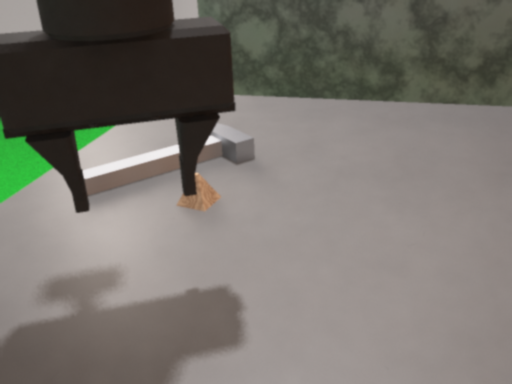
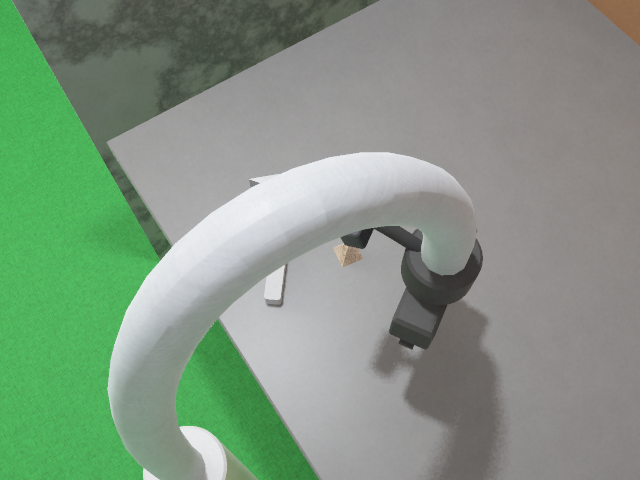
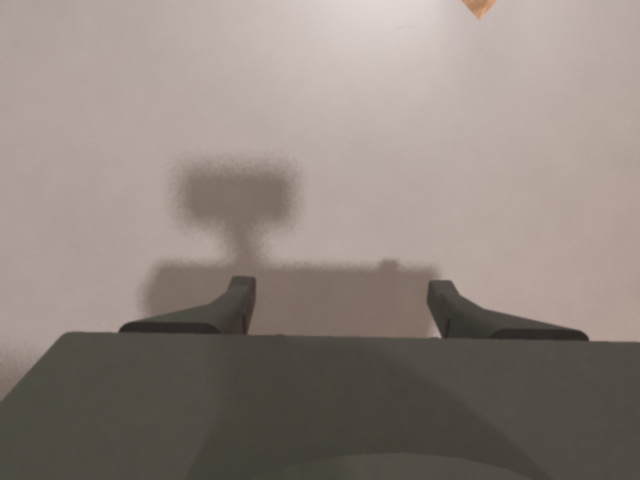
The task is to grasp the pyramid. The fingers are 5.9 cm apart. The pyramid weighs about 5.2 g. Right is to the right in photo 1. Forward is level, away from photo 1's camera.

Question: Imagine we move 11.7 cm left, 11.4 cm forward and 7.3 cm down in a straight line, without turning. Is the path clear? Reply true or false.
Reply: false
